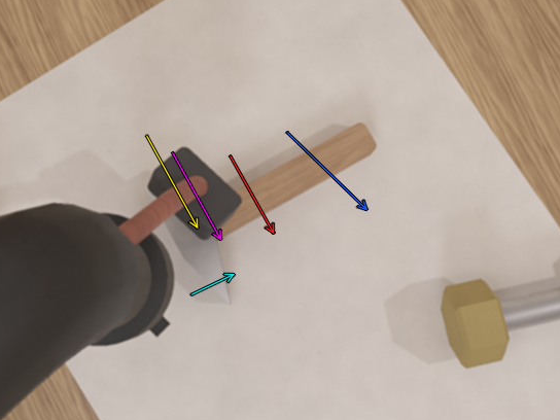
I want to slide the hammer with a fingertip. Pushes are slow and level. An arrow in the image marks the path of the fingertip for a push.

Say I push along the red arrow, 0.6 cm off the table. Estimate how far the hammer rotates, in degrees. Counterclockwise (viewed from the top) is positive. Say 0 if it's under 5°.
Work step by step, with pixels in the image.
The push goes from (230, 156) to (273, 232).
In the image, it goes mostly down.
The center of mass is at (198, 226).
The push's line passes right of the center of mass.
Pushing down, right of the center of mass, turns it clockwise.
Answer: -40
